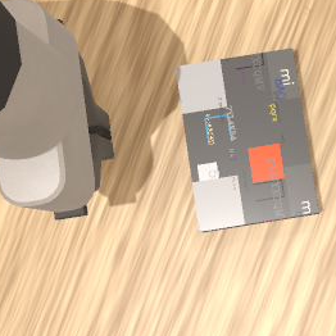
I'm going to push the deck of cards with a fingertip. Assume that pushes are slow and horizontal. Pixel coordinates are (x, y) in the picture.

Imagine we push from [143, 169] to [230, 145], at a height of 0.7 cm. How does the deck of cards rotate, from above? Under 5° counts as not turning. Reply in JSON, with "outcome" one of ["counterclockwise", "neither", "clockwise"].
{"outcome": "neither"}
